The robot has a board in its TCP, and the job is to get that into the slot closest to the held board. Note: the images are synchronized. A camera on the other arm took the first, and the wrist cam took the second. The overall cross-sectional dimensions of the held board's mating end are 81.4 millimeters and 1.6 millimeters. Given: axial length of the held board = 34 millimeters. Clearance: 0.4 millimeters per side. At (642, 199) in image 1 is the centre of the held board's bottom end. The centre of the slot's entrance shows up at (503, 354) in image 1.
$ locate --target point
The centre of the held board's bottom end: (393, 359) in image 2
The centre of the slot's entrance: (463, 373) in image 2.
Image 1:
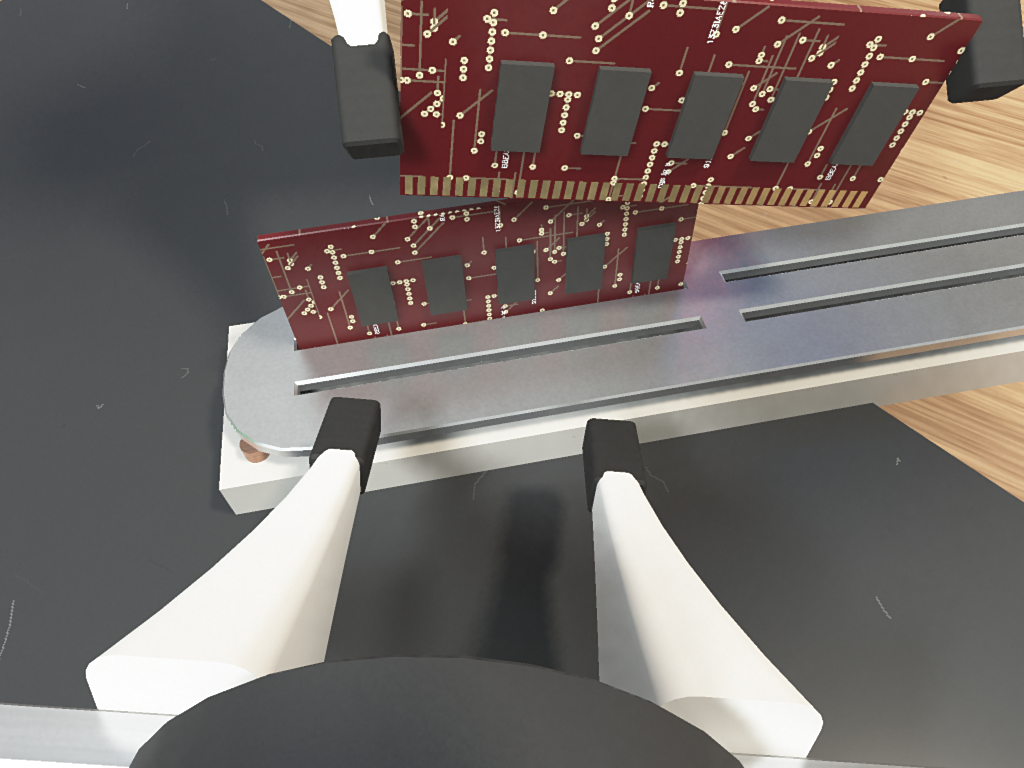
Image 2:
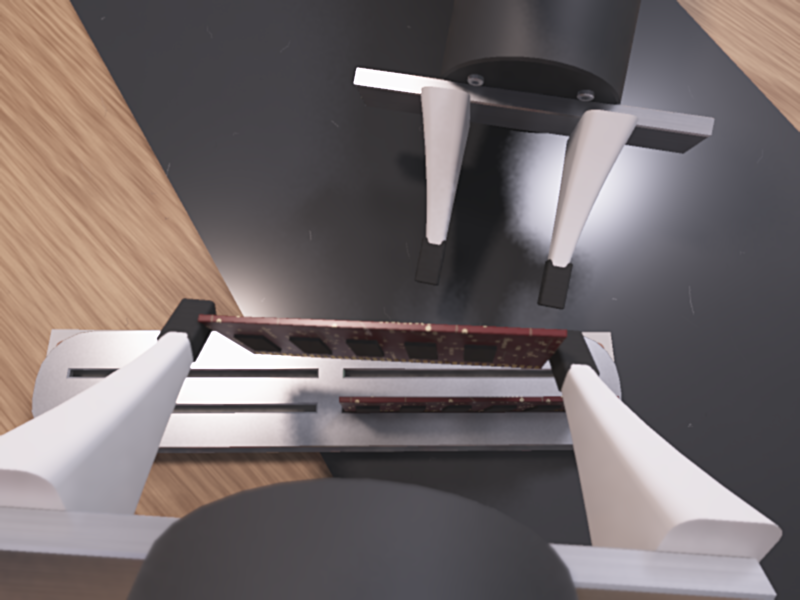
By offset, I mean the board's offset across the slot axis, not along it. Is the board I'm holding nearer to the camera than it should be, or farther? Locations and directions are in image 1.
It's farther than it should be.
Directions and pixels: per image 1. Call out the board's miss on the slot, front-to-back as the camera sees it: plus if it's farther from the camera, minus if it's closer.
+7.2 mm
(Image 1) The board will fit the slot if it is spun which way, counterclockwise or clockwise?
counterclockwise
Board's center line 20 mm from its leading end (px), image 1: (677, 93)
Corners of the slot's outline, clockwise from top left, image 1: (302, 382), (694, 318), (698, 327), (302, 392)
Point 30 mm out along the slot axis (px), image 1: (495, 240)
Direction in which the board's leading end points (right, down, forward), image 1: [-0.12, 0.60, 0.79]
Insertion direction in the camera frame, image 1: [0.04, 0.61, 0.79]
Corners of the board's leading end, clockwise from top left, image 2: (261, 349), (533, 363), (534, 369), (260, 355)
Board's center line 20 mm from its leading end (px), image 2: (383, 341)
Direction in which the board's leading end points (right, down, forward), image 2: [0.10, 0.33, 0.94]
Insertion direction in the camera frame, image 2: [-0.06, 0.29, 0.95]
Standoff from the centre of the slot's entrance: 33.3 mm
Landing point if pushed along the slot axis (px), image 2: (389, 376)
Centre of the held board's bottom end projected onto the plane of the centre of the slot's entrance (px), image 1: (626, 330)
